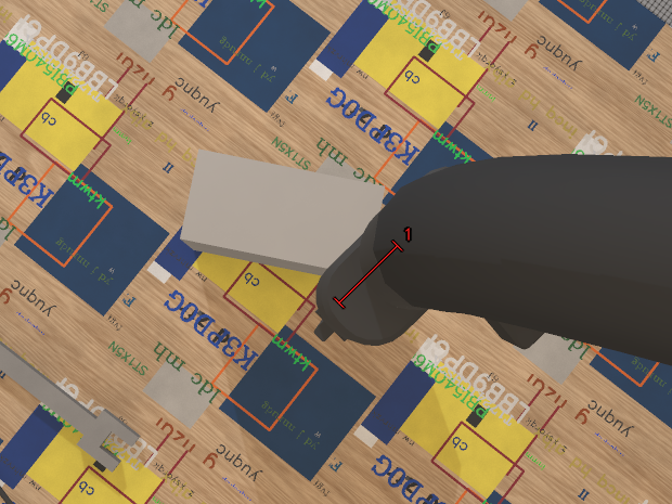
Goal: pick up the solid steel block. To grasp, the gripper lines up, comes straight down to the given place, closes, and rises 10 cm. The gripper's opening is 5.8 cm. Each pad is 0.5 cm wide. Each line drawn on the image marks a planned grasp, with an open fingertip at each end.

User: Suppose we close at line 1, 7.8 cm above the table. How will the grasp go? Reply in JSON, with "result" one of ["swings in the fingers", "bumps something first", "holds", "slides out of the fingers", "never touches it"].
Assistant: {"result": "slides out of the fingers"}
